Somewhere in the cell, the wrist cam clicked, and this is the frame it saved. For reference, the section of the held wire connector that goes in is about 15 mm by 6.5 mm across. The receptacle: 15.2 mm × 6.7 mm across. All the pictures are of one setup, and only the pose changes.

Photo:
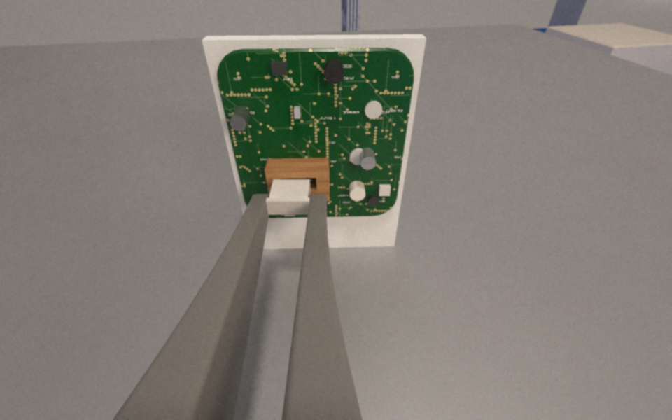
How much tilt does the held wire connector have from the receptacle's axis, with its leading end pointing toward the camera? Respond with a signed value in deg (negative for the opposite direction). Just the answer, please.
+3
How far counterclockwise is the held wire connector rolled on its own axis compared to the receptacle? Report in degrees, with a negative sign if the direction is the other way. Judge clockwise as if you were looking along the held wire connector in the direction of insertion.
0
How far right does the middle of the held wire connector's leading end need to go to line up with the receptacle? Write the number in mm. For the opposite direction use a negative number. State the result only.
+3
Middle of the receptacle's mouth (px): (298, 184)

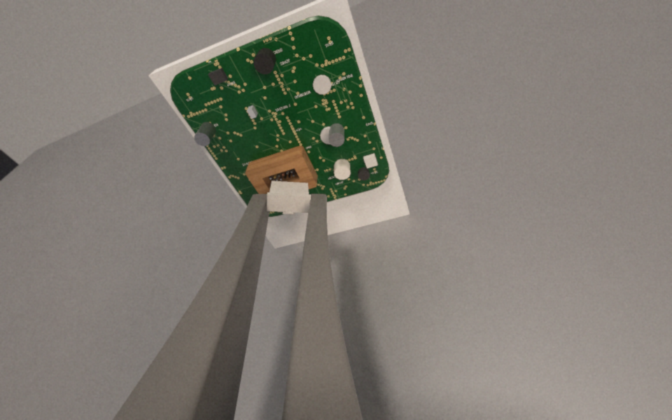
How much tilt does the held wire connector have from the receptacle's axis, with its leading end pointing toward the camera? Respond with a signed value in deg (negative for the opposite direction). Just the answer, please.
-15
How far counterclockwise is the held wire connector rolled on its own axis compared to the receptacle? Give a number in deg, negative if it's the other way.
-27
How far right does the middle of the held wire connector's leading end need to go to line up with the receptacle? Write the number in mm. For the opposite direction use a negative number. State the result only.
-4
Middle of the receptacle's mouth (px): (281, 179)

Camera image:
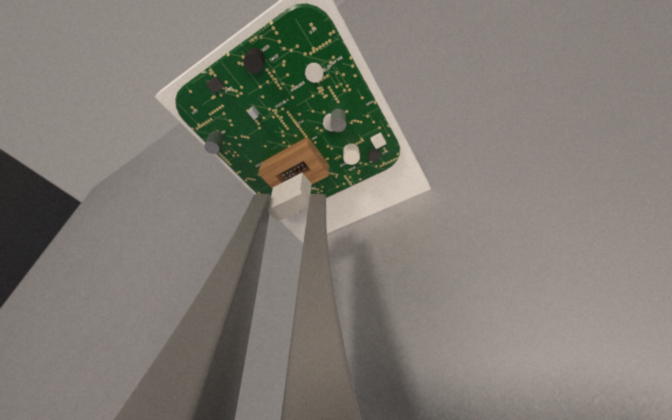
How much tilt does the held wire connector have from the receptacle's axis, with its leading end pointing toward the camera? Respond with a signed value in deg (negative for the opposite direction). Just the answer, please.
0
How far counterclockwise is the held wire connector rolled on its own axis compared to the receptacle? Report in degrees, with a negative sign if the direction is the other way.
0
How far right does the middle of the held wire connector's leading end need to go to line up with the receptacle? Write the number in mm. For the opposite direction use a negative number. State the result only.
0
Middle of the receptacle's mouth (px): (293, 173)

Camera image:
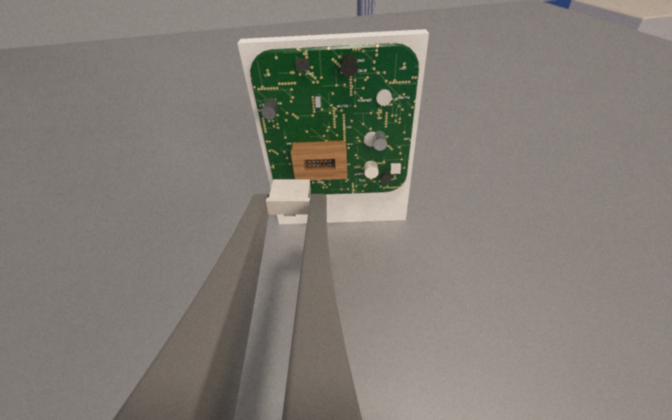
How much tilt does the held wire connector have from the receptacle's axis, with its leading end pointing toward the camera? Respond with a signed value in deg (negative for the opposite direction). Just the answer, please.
0
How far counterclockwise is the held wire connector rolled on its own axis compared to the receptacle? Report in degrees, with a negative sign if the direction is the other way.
-3
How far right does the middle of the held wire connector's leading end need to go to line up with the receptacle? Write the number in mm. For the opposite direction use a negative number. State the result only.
+11
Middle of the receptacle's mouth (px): (319, 165)

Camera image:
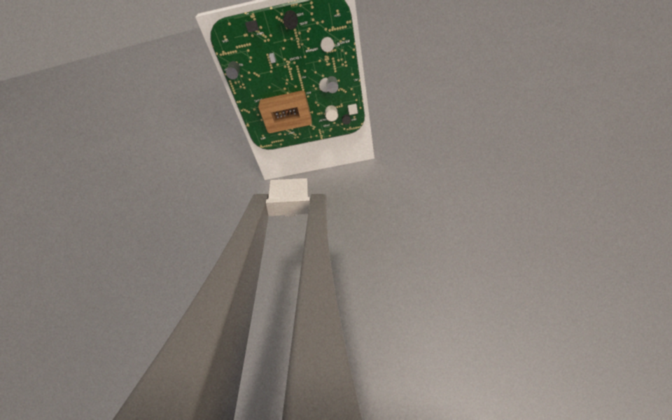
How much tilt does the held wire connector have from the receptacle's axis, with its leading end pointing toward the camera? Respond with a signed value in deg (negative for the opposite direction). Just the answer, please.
0
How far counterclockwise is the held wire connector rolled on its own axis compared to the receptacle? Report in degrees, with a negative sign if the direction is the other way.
-10
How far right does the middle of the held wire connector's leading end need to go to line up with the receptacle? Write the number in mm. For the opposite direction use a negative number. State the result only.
-3
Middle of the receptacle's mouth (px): (285, 115)

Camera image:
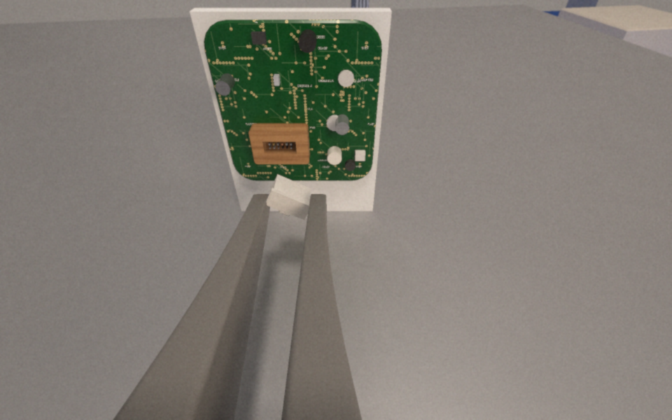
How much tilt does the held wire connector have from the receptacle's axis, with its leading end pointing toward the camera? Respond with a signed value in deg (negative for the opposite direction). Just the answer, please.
-9
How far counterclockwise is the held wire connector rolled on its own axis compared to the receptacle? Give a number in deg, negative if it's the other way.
-27
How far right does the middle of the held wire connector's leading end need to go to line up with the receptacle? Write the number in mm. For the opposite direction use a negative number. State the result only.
-8
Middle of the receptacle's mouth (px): (279, 148)

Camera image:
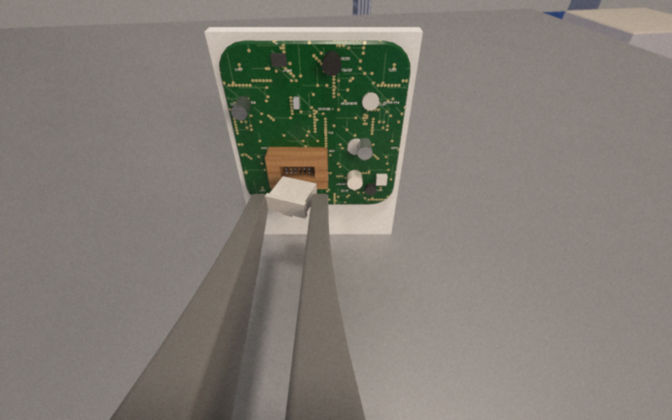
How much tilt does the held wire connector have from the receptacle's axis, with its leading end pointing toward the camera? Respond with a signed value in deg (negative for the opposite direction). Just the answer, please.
+4
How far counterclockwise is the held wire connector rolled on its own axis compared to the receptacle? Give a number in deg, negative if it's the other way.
0
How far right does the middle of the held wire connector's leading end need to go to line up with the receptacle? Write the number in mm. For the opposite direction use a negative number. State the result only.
-2
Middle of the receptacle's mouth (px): (297, 173)

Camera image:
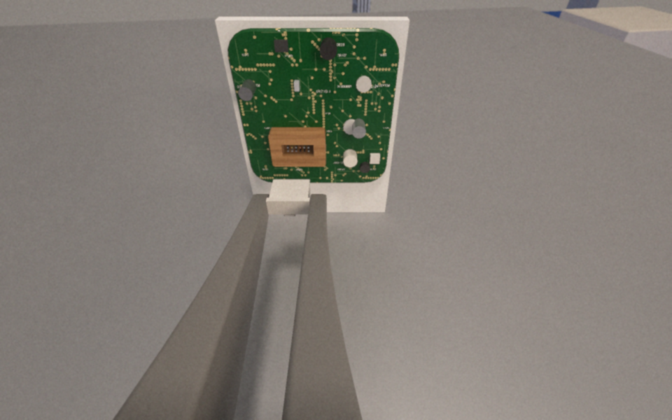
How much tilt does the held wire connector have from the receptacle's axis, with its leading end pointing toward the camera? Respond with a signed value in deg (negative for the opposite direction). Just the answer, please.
0
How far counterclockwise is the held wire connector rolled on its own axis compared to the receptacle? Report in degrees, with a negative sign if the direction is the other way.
0
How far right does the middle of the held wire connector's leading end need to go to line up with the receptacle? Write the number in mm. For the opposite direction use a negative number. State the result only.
0
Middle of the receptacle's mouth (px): (297, 151)
